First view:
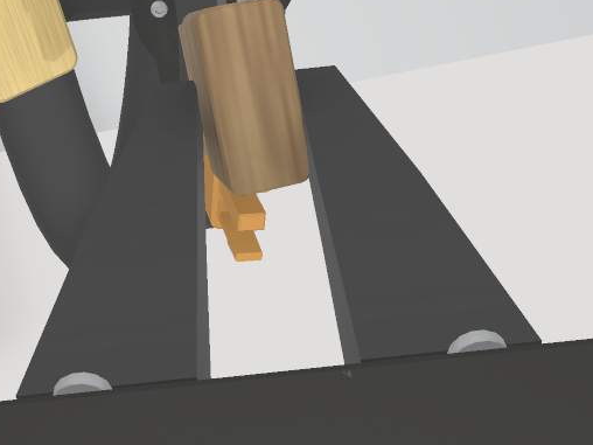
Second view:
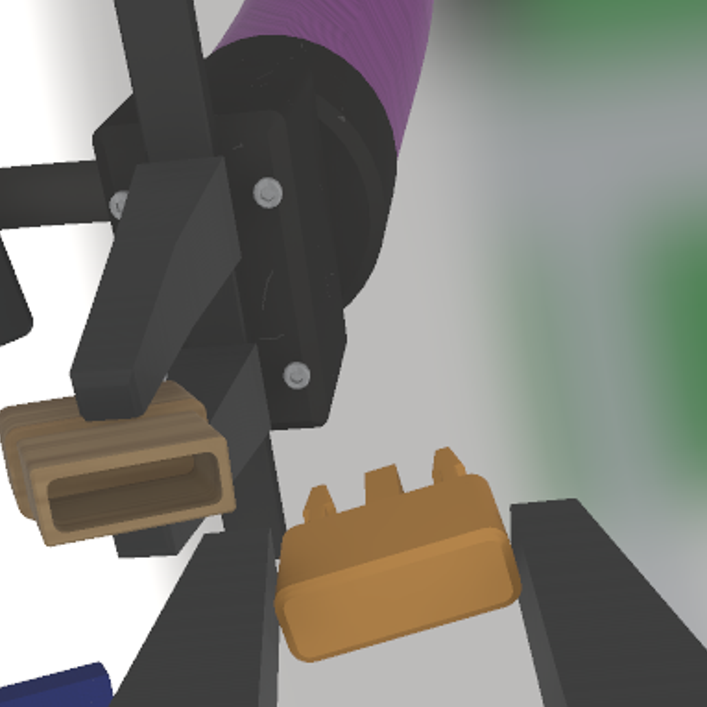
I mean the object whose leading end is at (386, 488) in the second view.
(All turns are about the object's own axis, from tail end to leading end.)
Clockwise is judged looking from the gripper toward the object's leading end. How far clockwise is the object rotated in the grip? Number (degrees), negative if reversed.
-12

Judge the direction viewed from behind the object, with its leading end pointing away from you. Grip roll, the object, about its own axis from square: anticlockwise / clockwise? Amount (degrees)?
12° anticlockwise

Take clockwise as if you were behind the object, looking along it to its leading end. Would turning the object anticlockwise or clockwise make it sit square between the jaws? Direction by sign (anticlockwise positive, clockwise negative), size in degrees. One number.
-12

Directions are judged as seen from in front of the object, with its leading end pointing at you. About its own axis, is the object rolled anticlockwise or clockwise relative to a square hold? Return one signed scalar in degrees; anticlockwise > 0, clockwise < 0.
-12
